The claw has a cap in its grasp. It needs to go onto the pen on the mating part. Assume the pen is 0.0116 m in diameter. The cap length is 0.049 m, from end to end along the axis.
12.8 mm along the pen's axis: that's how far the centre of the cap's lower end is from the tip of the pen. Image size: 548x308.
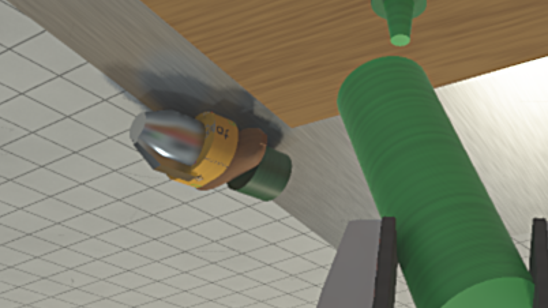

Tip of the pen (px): (400, 40)
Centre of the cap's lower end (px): (382, 92)
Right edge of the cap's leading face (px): (427, 83)
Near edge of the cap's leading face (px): (377, 56)
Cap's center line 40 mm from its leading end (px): (462, 268)
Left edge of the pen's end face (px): (390, 40)
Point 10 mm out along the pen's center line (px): (401, 86)
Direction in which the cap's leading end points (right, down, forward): [-0.35, -0.63, 0.69]
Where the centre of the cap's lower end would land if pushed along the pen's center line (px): (381, 33)

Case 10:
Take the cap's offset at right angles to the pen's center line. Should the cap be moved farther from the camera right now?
Yes

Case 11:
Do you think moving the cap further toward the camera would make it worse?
Yes

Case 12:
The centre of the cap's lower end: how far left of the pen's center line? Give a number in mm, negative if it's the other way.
+3

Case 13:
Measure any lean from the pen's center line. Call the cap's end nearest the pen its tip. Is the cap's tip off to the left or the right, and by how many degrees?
The left, 16°

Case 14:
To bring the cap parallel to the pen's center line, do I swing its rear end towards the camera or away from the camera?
Away

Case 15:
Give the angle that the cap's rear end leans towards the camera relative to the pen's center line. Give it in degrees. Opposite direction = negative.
+17
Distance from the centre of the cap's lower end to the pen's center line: 4 mm
